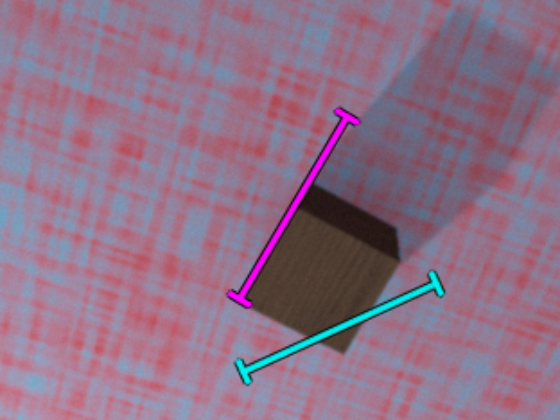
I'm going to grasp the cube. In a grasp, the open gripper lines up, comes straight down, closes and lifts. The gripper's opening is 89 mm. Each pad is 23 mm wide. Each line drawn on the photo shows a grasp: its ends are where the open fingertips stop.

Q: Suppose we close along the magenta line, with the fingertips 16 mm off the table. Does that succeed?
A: Yes
